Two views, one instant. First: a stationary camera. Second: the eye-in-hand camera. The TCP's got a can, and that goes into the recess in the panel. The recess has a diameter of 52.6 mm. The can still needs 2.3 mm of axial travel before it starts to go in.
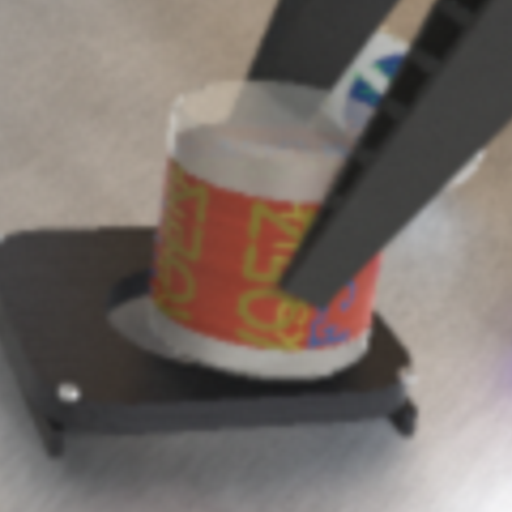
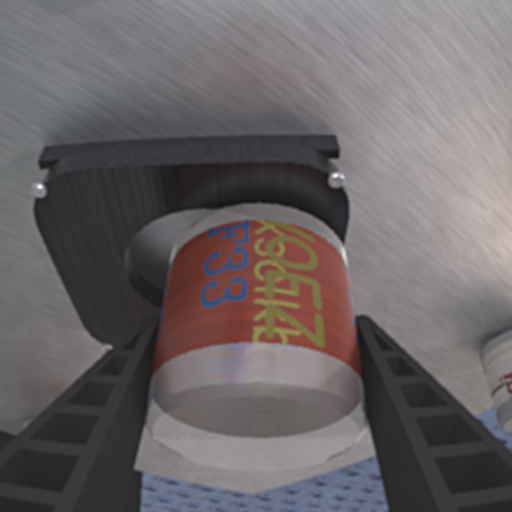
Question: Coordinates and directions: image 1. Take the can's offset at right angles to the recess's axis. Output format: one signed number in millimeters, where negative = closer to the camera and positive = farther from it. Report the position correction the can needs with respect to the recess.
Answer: 11.9
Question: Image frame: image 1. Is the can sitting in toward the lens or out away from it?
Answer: in
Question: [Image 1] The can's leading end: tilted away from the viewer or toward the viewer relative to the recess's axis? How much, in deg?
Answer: toward, 3°
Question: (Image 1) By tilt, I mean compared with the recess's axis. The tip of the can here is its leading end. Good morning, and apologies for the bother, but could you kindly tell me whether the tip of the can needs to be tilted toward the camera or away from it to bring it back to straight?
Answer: Away
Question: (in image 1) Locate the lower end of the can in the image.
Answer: [255, 333]
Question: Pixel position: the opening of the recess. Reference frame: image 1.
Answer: [212, 313]
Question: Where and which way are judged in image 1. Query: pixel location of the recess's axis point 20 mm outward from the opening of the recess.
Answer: [222, 238]
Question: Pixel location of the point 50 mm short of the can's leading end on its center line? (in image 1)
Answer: [285, 130]
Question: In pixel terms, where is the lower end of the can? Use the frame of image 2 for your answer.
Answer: [258, 265]
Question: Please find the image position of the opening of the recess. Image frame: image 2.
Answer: [209, 272]
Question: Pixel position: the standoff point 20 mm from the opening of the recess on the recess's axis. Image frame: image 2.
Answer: [207, 327]
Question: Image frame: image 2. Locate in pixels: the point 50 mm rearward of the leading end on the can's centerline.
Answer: [256, 426]
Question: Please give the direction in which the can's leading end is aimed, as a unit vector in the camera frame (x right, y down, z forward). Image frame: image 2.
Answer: [0.03, -0.74, 0.67]
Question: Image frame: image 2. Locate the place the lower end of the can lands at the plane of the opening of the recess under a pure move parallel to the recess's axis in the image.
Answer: [258, 259]
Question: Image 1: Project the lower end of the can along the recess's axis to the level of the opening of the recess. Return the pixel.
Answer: [254, 342]
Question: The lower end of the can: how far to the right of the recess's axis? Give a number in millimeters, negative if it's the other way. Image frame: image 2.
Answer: 14.7
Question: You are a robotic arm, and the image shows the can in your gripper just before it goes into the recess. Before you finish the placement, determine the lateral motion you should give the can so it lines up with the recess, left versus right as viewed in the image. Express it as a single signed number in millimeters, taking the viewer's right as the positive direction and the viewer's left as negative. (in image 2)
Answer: -14.7 mm
